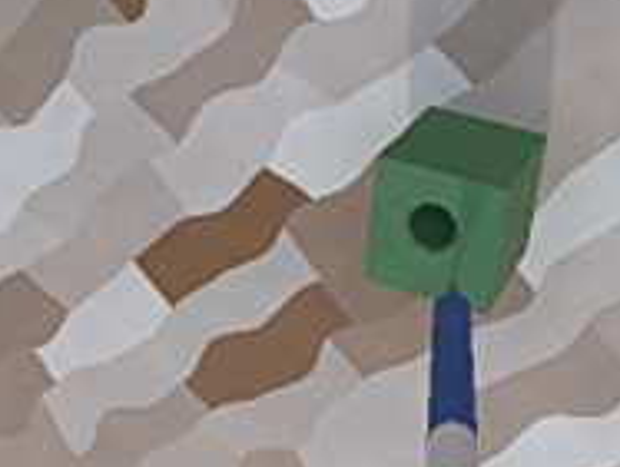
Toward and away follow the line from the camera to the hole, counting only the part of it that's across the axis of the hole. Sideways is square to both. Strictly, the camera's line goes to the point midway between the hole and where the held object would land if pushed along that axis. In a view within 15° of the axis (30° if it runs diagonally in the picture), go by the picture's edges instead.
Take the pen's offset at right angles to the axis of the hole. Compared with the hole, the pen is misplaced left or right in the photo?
Right

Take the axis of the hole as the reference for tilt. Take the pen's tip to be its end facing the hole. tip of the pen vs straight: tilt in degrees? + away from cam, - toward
+19°

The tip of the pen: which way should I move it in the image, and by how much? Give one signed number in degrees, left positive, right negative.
-10°

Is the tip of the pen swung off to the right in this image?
No.

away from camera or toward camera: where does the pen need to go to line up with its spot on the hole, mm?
toward camera, 7.3 mm

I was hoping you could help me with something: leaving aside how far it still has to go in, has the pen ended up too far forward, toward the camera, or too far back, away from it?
back

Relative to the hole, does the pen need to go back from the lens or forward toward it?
Forward toward the lens, 7.3 mm.
